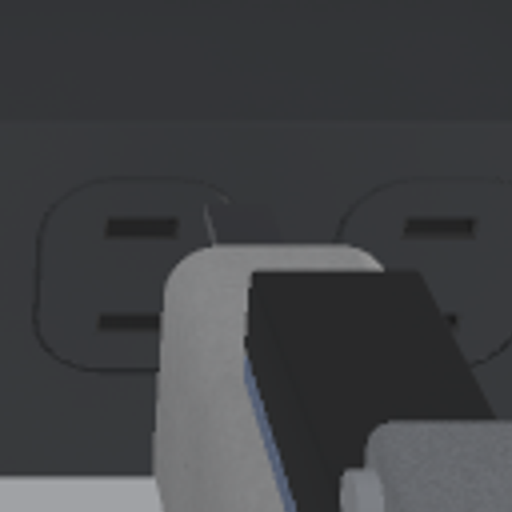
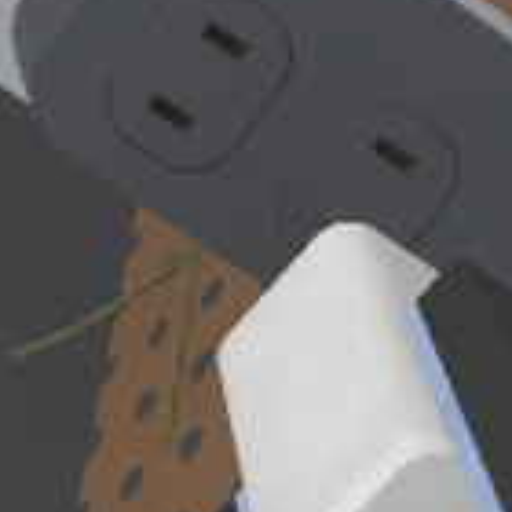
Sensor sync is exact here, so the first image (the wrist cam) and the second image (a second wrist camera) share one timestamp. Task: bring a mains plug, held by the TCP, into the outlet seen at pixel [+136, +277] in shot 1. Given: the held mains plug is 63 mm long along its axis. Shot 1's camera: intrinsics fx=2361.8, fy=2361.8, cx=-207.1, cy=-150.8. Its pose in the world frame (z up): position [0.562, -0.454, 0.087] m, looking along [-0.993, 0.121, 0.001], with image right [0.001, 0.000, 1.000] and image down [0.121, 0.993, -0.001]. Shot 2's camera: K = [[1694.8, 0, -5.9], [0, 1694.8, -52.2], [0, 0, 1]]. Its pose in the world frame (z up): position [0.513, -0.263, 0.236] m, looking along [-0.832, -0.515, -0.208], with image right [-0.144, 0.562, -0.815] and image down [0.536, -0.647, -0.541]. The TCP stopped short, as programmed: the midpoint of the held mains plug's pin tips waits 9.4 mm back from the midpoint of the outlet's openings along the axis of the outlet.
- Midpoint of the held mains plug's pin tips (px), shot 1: (231, 264)
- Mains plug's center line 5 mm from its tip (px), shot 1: (240, 291)
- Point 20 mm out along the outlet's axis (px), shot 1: (163, 412)
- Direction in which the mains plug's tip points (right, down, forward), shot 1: [0.00, -0.36, 0.93]
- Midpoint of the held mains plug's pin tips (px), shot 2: (305, 245)
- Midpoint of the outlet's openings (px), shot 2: (369, 191)
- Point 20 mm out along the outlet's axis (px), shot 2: (414, 249)
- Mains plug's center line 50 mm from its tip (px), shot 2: (383, 483)
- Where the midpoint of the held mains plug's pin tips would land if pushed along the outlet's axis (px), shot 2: (288, 217)
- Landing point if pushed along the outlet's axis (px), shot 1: (216, 204)

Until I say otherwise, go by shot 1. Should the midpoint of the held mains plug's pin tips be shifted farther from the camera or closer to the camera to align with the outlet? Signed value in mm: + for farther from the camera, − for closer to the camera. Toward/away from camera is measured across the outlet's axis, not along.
7

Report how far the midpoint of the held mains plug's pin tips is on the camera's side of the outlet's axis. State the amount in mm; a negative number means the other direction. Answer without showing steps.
7

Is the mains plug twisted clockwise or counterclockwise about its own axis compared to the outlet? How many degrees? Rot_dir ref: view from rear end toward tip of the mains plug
0.0 degrees

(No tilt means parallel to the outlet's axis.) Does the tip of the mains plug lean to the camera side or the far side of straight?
It leans to the far side, by 8.5°.

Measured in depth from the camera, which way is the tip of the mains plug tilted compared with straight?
Away from the camera

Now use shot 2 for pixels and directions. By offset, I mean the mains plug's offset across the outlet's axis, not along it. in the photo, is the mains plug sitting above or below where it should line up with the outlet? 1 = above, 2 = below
2

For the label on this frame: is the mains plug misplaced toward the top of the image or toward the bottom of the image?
Bottom
